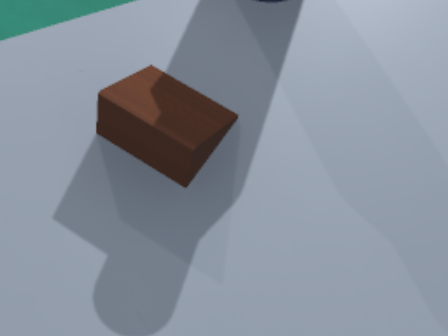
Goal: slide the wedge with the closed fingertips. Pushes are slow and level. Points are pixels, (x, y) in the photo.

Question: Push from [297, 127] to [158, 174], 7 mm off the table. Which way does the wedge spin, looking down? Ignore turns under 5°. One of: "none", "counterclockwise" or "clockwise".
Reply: clockwise
